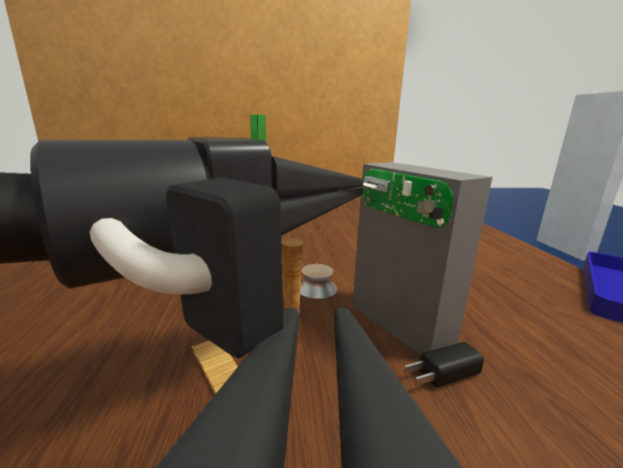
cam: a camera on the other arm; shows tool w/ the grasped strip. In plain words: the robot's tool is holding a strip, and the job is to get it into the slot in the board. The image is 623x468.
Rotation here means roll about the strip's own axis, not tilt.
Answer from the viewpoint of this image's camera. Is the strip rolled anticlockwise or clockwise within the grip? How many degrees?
0°
